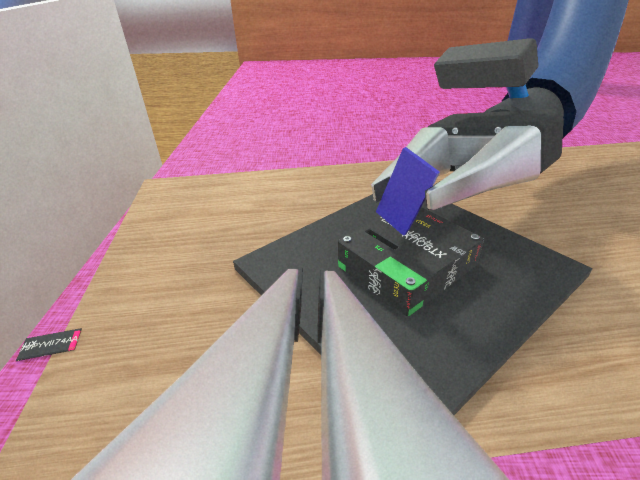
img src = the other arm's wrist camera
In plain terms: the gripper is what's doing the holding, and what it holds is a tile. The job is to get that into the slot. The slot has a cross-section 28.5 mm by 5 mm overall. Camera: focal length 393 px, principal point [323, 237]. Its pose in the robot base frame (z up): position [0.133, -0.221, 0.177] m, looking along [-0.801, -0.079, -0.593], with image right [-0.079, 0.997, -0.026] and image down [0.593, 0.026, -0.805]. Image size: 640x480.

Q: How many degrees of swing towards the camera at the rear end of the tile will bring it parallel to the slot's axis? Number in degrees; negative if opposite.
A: -11
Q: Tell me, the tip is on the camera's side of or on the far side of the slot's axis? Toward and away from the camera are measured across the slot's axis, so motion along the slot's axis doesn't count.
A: camera's side
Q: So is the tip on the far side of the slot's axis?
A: no
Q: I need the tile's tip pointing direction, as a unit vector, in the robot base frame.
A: [-0.20, -0.23, -0.95]
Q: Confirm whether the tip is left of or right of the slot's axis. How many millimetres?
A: right, 5 mm
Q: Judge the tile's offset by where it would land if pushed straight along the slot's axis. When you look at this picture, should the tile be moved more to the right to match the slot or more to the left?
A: left
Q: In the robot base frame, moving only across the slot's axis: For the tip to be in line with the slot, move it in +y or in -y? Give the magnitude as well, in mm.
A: -y, 5 mm
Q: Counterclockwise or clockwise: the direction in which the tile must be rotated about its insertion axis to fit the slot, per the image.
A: clockwise
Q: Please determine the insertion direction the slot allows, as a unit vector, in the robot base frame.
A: [0.00, 0.00, -1.00]
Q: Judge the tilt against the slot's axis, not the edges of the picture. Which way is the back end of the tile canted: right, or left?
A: It's canted right.
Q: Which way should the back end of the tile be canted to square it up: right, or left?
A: It should be canted left.
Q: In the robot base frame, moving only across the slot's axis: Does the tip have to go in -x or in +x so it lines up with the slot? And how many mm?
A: -x, 4 mm
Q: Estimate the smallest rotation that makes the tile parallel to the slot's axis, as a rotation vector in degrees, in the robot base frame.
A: [14, -12, 0]
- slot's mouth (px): [382, 238]
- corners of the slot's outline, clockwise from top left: [365, 231], [370, 228], [399, 246], [394, 249]
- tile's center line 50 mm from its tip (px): [417, 167]
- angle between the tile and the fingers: 90°
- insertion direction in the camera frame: [0.03, 0.80, 0.59]
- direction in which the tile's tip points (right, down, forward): [-0.19, 0.64, 0.75]
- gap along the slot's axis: 17 mm
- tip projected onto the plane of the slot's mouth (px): [389, 242]
